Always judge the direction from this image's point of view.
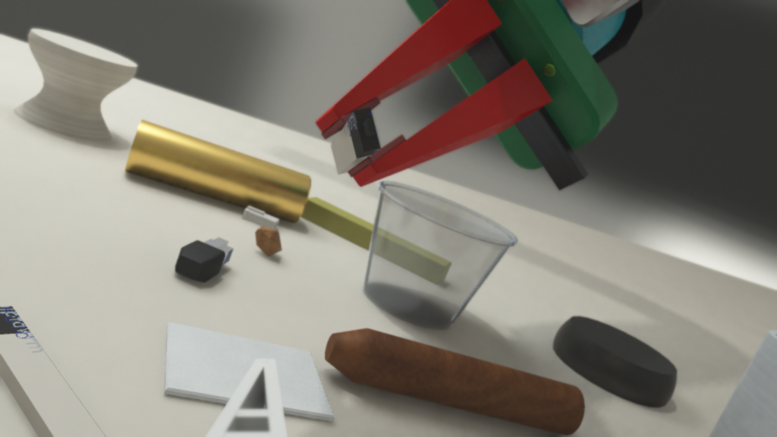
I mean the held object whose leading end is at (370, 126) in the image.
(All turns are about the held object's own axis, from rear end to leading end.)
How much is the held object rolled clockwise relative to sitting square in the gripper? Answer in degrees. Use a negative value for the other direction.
20.8
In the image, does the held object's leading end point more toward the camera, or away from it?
Toward
